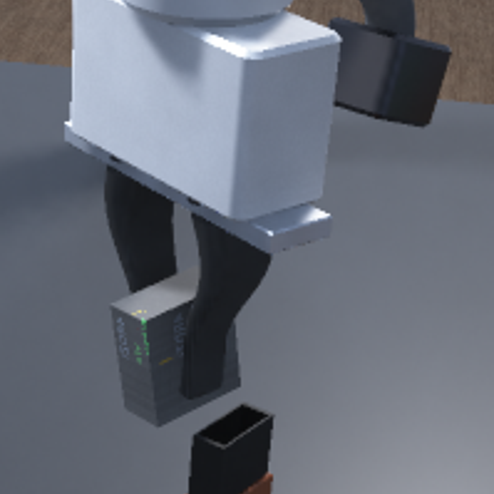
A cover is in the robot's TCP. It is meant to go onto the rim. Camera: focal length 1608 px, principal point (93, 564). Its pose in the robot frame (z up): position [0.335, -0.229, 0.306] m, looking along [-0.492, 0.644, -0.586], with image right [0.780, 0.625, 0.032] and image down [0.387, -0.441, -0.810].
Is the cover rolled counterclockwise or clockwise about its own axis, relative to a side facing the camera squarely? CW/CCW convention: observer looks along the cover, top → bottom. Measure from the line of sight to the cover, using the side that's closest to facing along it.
counterclockwise
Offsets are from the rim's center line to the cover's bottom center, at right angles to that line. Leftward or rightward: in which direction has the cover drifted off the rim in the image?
Leftward
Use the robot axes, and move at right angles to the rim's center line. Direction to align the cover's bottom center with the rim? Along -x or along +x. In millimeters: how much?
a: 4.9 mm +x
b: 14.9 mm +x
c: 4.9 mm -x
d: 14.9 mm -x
b
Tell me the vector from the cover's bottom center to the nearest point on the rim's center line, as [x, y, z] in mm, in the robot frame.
[14.9, 5.3, 0.0]
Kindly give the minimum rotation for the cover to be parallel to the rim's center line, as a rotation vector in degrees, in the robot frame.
[-6, 8, 0]
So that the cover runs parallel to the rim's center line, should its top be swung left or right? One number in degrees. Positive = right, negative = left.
10
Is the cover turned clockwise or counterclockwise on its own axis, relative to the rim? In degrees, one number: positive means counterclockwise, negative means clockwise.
-15
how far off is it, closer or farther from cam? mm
farther, 3.7 mm
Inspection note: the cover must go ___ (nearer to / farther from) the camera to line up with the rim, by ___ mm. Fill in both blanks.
Nearer to, 3.7 mm
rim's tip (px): (233, 424)
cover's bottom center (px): (183, 398)
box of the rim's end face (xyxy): [192, 401, 274, 448]
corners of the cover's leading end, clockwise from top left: (125, 409), (207, 369), (241, 387), (158, 428)
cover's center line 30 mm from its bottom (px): (172, 306)
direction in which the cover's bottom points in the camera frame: [0.13, 0.81, 0.58]
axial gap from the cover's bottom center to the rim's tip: 5.3 mm
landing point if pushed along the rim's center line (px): (182, 414)
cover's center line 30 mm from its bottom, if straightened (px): (190, 306)
